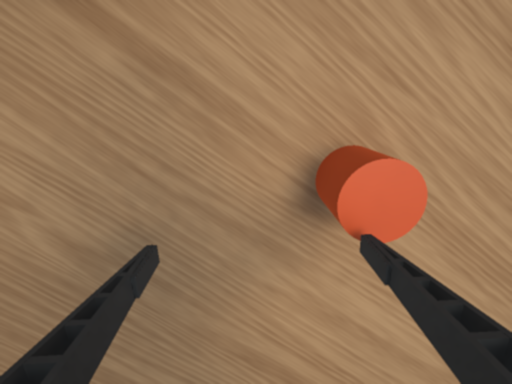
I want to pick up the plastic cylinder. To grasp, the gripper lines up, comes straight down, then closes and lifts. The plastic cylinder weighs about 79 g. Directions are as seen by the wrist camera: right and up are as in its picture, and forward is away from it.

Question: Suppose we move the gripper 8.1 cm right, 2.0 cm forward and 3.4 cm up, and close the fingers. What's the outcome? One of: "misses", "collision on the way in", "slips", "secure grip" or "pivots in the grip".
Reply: secure grip

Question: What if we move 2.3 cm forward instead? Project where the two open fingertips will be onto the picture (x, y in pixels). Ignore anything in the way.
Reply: (172, 244) and (345, 236)

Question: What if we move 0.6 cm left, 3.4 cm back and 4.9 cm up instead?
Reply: (114, 150) and (377, 139)

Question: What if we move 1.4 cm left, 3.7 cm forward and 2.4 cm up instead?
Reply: (157, 204) and (317, 196)

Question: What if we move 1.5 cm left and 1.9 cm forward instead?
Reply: (144, 246) and (322, 237)

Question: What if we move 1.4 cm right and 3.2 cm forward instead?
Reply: (198, 242) and (362, 233)

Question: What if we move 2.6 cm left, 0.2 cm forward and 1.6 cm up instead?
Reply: (111, 222) and (310, 212)

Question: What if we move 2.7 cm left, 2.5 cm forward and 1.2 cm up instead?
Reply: (128, 224) and (300, 215)

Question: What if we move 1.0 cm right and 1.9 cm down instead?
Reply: (178, 288) and (379, 278)
